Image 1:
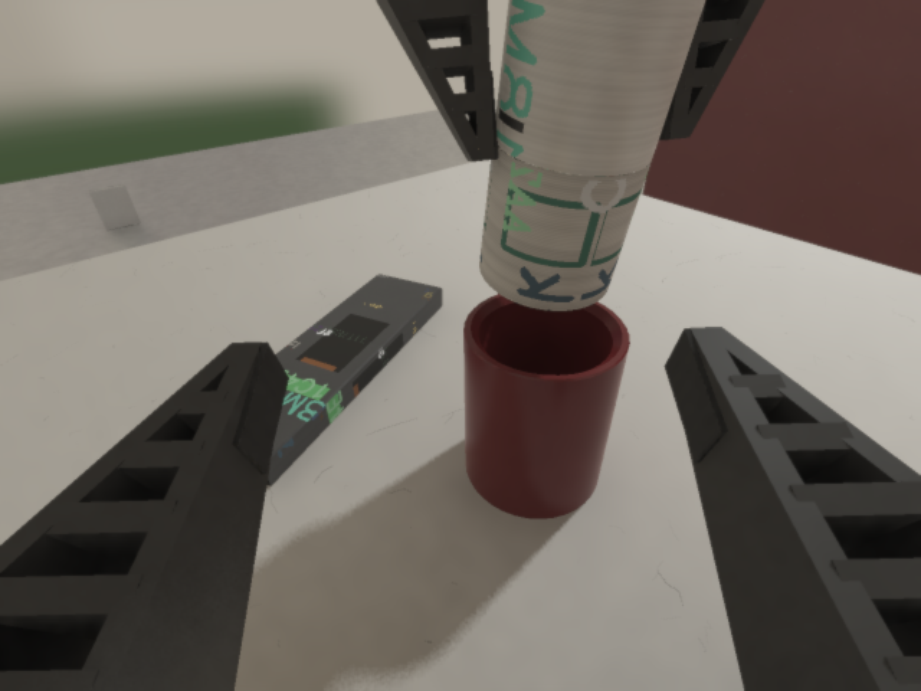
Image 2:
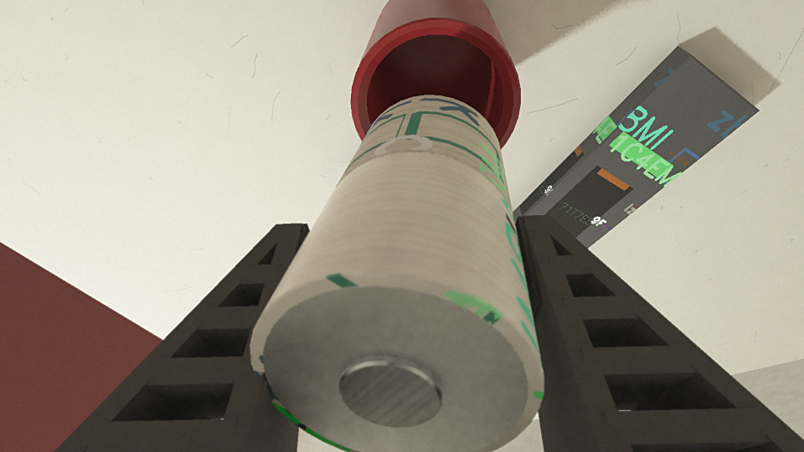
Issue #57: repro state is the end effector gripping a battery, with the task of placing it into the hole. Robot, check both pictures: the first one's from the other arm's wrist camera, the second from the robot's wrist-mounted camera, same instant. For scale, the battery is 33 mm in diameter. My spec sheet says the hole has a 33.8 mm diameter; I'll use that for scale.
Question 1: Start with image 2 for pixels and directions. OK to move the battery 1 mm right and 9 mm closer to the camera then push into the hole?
No. Tilt the battery's rear end 4° right and 7° farther from the camera, pivoting on its leading end. Then make that move, and guide it straight in.
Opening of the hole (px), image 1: [545, 327]
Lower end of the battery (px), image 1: [543, 271]
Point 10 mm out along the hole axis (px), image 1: [548, 293]
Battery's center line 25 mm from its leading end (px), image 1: [564, 175]
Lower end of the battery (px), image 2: [430, 165]
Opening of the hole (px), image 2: [434, 110]
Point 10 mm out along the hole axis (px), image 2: [434, 129]
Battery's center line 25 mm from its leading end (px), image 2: [420, 220]
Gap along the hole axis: 11 mm
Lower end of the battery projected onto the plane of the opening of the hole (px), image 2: [430, 141]
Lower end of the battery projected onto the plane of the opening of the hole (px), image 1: [540, 309]
